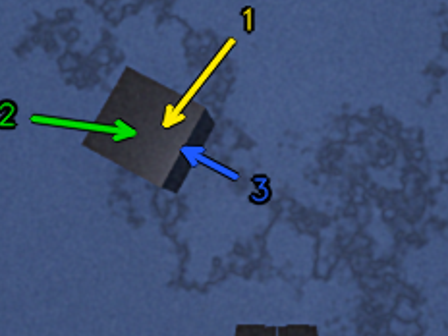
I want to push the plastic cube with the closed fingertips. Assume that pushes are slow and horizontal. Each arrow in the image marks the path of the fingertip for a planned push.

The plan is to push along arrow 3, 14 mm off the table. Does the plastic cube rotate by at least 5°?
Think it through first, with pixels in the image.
The push goes from (235, 176) to (184, 149).
In the image, it goes mostly left.
The center of mass is at (153, 133).
The push's line passes through the center of mass.
Pushing left, through the center of mass, slides it with almost no turn.
Answer: No.
